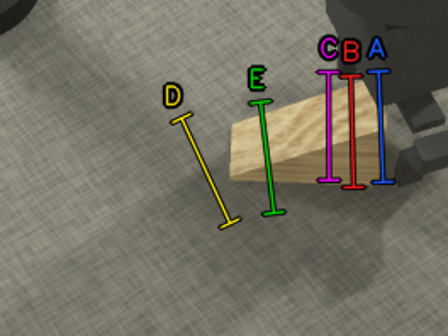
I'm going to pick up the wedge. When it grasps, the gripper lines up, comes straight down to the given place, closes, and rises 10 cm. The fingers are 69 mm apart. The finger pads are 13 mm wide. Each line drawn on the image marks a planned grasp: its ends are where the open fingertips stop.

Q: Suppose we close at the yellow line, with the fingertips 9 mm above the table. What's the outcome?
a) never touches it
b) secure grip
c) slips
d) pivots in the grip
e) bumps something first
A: a
